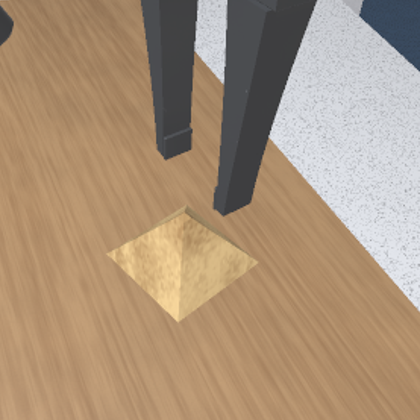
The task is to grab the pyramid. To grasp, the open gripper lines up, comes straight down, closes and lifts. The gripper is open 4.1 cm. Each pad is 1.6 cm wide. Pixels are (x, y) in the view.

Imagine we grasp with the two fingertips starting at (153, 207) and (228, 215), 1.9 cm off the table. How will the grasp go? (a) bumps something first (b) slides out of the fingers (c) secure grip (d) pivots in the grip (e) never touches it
b
